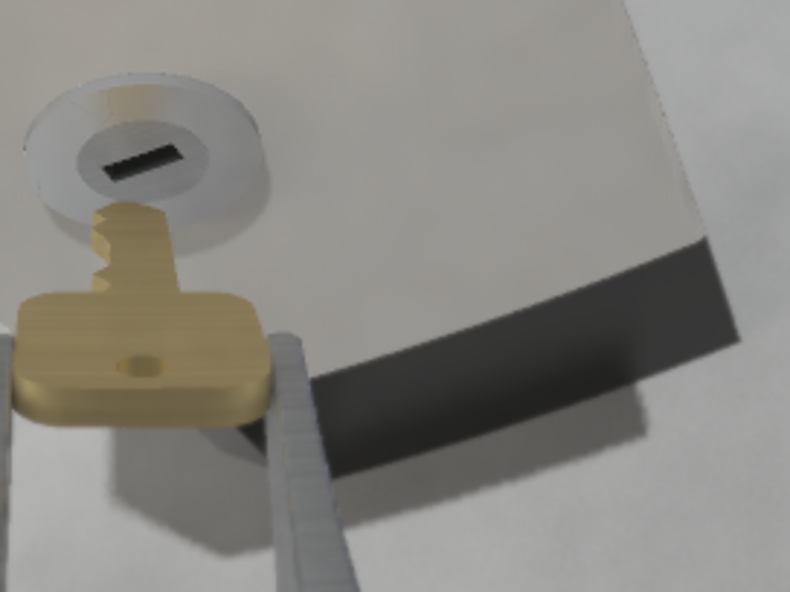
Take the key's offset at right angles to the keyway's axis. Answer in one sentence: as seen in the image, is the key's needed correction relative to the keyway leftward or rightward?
Its needed correction is rightward.
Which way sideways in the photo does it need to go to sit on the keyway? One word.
right
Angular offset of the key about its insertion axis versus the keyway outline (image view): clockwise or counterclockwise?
clockwise
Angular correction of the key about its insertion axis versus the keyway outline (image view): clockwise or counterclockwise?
counterclockwise
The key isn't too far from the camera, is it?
Yes, it is.
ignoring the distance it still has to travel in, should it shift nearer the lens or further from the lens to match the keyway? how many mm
nearer the lens, 1 mm
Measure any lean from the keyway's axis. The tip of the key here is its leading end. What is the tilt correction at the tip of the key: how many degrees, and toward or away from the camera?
34.0° toward the camera
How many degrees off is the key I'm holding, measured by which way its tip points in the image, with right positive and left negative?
-1.6°
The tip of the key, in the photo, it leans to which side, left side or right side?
left
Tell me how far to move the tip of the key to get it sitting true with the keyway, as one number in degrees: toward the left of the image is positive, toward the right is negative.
-1.6°
